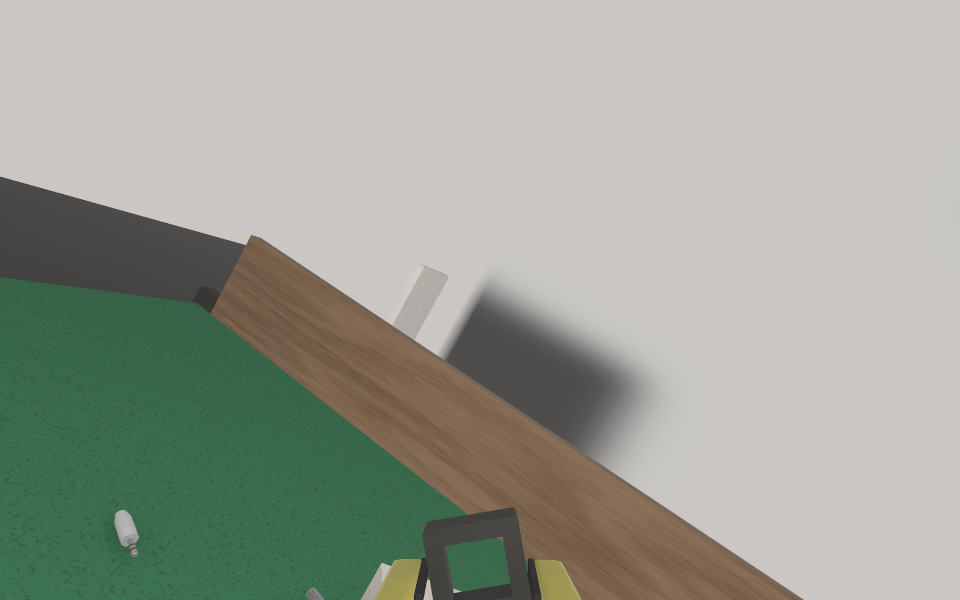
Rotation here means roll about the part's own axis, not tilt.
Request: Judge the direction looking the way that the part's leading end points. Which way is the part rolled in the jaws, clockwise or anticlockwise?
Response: Anticlockwise
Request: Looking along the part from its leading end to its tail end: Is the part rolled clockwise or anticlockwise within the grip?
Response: Clockwise
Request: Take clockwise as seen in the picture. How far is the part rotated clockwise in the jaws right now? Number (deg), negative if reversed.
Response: -10
